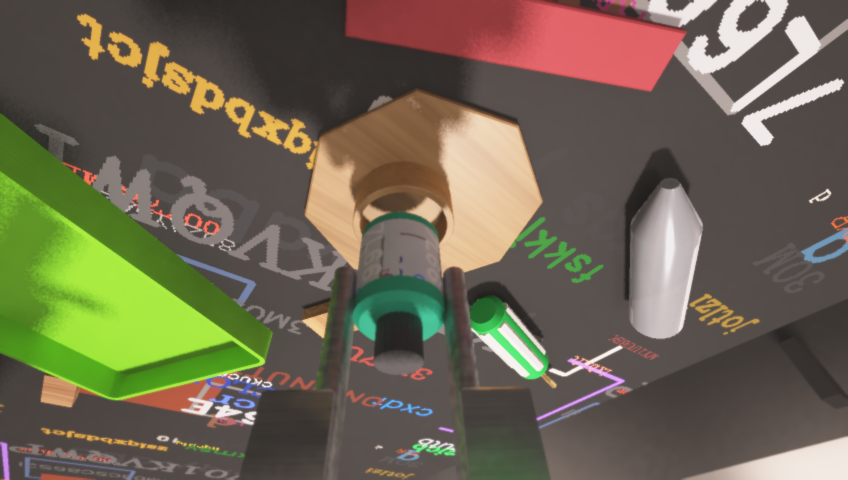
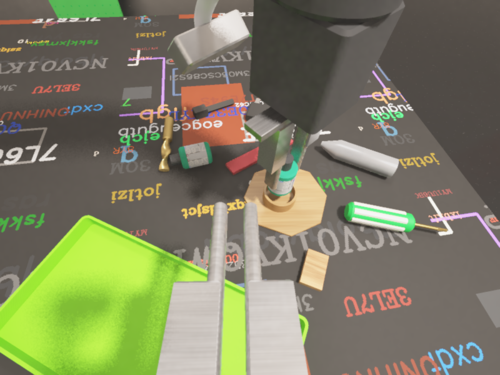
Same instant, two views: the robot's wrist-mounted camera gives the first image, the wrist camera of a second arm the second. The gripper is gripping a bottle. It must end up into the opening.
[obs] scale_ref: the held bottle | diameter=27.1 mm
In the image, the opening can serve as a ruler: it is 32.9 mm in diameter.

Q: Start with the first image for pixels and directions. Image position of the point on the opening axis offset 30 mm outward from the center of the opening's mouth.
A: [403, 290]
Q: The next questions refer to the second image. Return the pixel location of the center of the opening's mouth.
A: [280, 191]
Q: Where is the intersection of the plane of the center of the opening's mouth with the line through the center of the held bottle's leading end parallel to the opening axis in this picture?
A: [278, 190]
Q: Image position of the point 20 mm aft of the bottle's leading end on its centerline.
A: [282, 175]
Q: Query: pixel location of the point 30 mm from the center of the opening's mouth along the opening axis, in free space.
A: [284, 175]
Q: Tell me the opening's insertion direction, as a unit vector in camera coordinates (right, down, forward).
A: [-0.04, 0.54, 0.84]
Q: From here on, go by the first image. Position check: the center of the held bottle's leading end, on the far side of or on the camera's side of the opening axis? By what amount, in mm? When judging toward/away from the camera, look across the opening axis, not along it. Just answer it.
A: 2 mm to the camera's side
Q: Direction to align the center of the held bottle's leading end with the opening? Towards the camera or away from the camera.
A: away
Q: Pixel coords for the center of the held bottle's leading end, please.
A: [400, 237]
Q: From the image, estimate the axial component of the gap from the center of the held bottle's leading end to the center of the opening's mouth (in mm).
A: 8
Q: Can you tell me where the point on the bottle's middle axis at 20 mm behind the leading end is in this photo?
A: [399, 280]
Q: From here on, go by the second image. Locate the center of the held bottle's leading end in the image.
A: [279, 186]
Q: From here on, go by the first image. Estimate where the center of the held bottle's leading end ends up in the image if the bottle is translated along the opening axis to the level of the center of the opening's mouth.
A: [400, 222]
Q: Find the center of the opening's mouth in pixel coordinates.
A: [403, 227]
